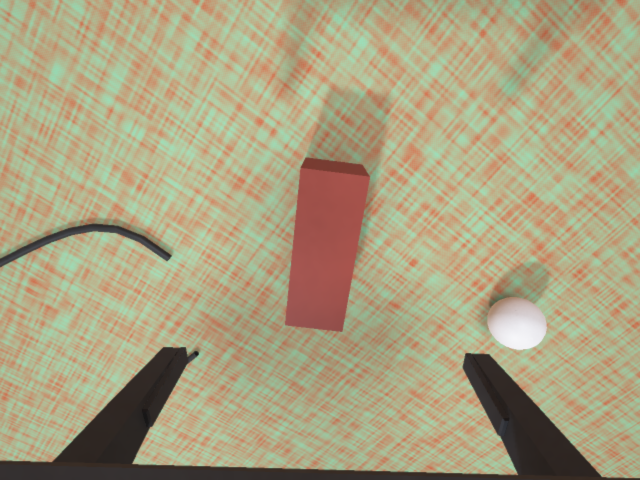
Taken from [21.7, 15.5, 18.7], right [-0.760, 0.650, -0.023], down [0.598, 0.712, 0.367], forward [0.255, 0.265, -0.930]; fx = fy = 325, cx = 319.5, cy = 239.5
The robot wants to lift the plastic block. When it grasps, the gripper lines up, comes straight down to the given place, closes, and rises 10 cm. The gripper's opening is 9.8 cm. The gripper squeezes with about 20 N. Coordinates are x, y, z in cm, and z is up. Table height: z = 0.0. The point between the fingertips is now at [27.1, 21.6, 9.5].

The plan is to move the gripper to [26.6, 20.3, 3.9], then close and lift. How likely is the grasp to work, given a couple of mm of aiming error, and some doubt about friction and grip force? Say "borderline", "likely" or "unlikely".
unlikely

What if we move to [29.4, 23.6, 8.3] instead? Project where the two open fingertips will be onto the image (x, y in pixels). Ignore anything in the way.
[199, 390] and [429, 396]

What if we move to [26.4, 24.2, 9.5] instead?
[252, 388] and [516, 394]

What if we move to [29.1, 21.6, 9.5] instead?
[152, 381] and [415, 387]
